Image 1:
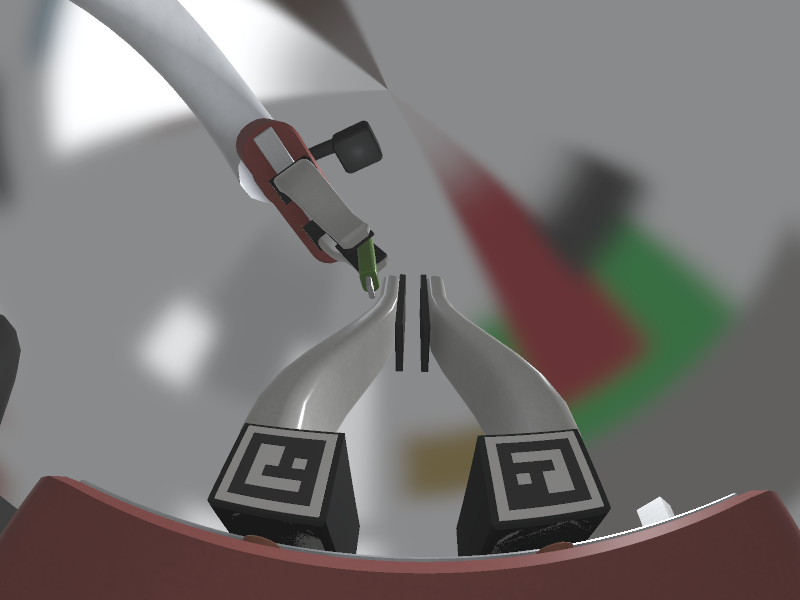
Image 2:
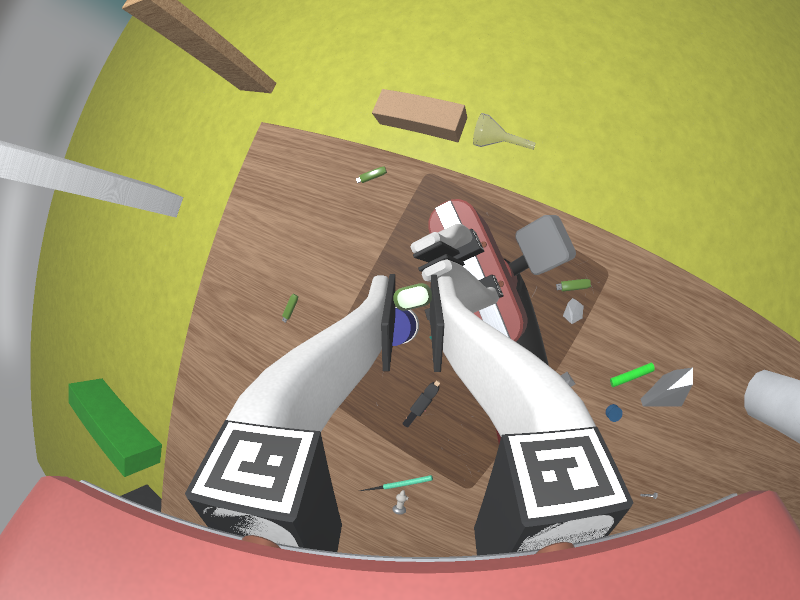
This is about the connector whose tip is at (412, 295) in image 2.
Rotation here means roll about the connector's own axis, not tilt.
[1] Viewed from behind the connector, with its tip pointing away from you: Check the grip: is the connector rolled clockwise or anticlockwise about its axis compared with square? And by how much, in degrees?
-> Anticlockwise, 15°
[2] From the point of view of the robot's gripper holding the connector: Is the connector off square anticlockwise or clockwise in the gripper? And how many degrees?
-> Anticlockwise, 15°
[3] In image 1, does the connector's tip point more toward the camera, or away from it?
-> Toward
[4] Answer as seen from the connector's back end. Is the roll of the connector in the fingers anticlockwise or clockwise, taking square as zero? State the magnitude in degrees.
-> Anticlockwise, 15°
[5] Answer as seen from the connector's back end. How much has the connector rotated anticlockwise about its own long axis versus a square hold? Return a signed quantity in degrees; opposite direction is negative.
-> 15
